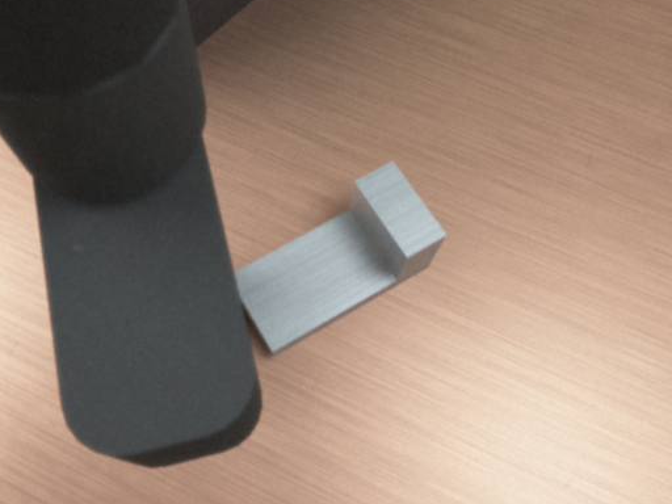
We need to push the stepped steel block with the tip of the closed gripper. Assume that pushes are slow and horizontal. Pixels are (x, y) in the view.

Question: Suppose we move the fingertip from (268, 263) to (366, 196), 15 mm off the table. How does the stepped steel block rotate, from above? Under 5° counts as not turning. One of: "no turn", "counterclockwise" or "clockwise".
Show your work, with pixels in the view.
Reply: In the view, it goes mostly right.
The center of mass is at (354, 253).
The push's line passes above the center of mass.
Pushing right, above the center of mass, turns it clockwise.
Answer: clockwise
